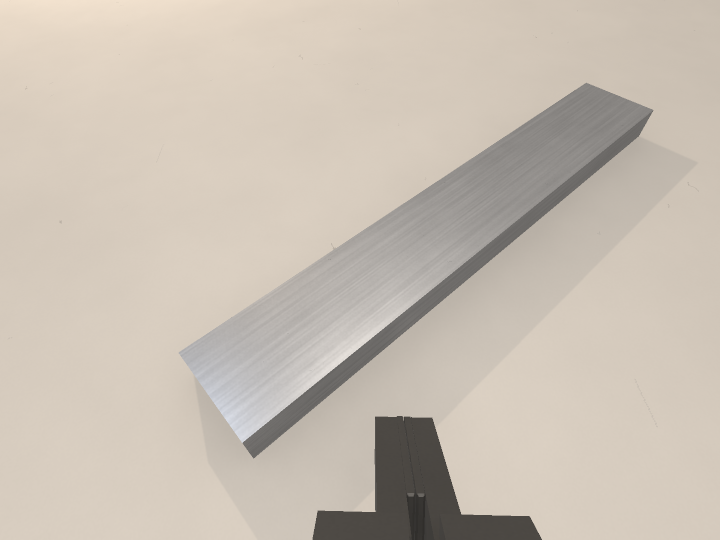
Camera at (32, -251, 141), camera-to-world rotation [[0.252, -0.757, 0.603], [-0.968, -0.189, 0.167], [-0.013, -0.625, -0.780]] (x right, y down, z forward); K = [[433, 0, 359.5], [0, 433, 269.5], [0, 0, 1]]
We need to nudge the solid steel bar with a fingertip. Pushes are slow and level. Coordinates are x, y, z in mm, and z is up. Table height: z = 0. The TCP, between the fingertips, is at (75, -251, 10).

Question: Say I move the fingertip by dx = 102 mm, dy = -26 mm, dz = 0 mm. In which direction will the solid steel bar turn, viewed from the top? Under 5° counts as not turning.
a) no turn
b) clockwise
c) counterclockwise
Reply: a

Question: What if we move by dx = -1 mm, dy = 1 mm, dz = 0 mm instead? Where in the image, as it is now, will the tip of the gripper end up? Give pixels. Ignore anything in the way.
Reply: (399, 439)
